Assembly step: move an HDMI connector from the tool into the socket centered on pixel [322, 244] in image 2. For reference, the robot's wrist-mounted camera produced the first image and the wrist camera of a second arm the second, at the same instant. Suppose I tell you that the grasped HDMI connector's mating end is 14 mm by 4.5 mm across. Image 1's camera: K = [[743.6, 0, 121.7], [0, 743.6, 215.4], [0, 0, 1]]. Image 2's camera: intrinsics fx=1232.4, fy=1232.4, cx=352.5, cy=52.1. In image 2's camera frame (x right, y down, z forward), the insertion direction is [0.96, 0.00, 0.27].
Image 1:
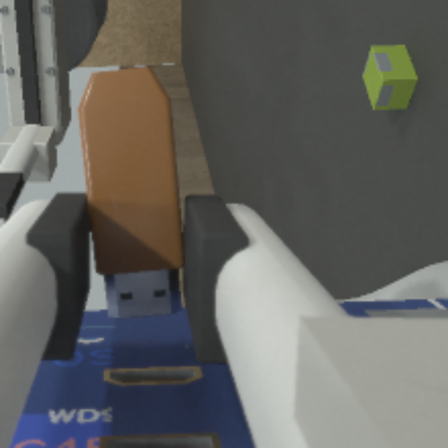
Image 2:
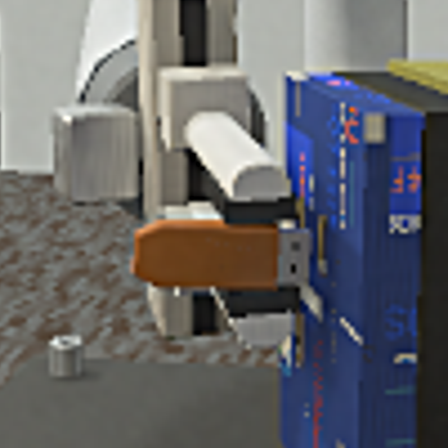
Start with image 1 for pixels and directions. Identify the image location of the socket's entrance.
(152, 376)
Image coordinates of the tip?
(145, 313)
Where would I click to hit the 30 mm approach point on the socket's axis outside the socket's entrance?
(147, 204)
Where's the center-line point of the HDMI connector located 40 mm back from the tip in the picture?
(124, 99)
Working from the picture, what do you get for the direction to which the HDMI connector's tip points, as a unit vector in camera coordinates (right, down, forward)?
[0.10, 0.98, 0.17]
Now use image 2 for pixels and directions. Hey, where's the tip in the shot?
(308, 255)
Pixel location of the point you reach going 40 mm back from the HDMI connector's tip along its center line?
(155, 253)
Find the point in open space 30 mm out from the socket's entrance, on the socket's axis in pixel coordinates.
(213, 249)
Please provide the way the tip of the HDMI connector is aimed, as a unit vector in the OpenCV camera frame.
[0.96, 0.06, 0.28]
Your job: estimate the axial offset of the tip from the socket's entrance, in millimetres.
7 mm
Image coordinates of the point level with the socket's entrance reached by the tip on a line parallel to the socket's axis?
(334, 254)
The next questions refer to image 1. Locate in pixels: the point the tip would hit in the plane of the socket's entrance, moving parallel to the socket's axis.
(146, 349)
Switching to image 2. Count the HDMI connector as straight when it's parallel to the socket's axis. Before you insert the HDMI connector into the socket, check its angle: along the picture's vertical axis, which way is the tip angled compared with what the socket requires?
Down
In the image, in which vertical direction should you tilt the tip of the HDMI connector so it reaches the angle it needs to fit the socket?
Up
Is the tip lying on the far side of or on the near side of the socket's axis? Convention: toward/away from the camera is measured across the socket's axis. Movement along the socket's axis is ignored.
Near side
